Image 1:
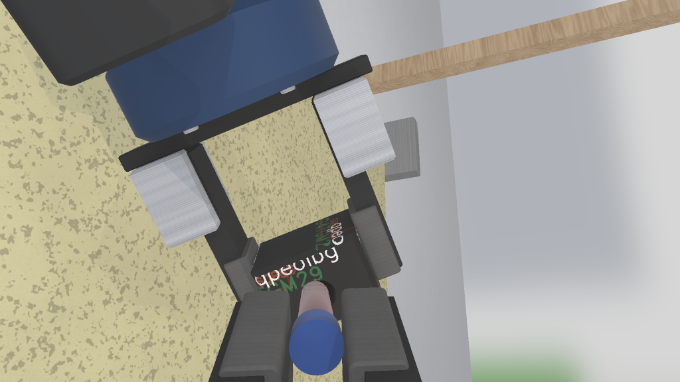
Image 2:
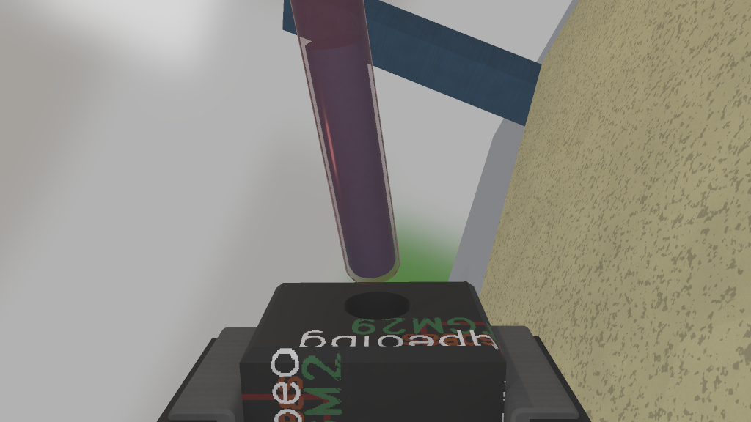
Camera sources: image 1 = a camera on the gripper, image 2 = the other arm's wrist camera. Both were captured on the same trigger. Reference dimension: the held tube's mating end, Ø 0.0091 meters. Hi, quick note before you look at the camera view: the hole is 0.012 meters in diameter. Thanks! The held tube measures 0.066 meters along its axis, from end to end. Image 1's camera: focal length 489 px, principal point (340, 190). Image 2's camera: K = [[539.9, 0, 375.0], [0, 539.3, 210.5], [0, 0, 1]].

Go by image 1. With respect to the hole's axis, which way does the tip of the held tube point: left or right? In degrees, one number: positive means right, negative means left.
-1
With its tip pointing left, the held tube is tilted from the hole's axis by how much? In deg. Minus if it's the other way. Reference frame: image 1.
1
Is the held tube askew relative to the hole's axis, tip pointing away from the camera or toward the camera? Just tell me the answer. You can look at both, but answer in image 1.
away
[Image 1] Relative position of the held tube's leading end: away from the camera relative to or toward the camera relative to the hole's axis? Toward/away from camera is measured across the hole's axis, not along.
toward
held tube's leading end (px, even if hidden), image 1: (315, 294)
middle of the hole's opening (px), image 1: (319, 295)
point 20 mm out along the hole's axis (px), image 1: (319, 324)
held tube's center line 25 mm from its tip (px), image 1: (315, 308)
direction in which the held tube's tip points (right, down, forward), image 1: [-0.06, 0.05, 1.00]
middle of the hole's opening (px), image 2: (377, 304)
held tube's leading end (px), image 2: (373, 269)
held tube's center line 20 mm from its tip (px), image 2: (354, 158)
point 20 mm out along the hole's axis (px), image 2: (375, 194)
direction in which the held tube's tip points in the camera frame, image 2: [0.14, 0.86, 0.50]
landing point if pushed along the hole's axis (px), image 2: (374, 317)
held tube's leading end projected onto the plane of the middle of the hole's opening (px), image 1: (315, 283)
